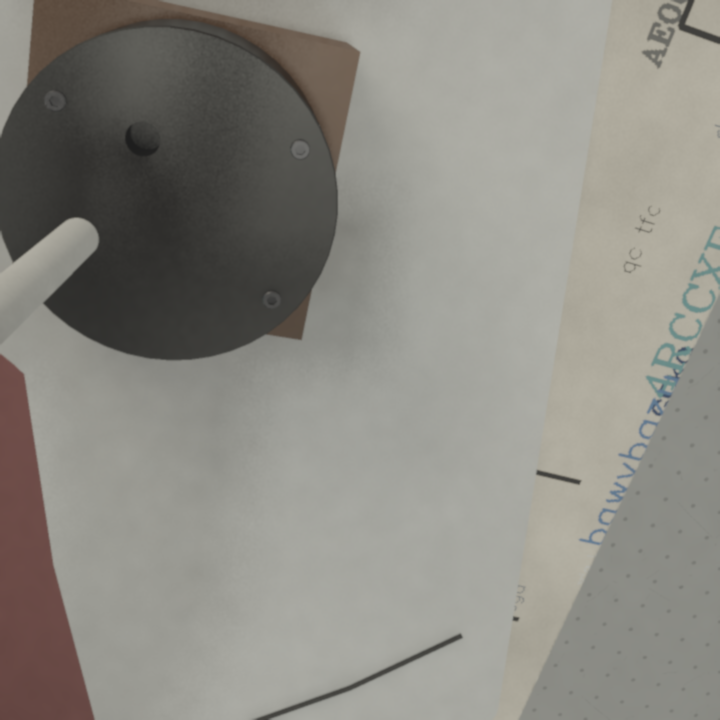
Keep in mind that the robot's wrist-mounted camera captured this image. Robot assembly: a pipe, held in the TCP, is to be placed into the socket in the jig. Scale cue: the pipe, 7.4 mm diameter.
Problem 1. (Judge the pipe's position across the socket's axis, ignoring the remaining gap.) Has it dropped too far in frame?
Yes
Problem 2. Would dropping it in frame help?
No
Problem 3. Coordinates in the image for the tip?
(78,237)
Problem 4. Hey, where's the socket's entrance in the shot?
(142,139)
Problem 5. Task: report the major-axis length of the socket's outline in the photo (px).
36 px
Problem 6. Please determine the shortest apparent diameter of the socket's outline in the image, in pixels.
34 px
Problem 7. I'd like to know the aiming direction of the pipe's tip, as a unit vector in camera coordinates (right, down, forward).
[0.00, -0.38, 0.93]
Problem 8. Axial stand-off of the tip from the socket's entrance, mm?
Can't tell exactly when looking along the axis: about 70 to 97 mm. A look from the side would help.
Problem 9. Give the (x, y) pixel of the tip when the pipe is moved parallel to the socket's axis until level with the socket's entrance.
(133,156)
